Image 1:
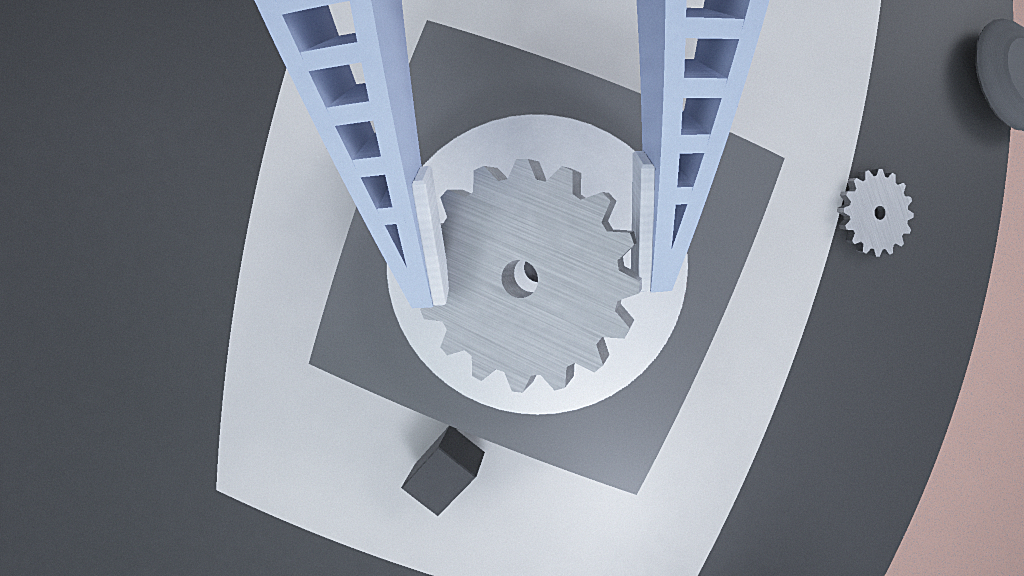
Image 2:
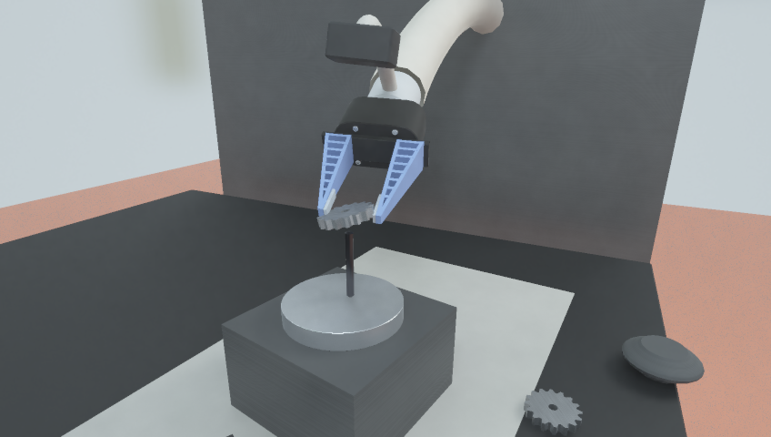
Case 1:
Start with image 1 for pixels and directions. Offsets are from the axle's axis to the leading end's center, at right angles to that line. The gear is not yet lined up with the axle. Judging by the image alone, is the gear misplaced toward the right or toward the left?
Toward the left

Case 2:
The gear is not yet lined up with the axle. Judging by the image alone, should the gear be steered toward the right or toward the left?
Toward the right

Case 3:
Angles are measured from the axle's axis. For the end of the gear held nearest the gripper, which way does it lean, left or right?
left

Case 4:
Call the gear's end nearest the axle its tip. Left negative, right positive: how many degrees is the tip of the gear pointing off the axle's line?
14°
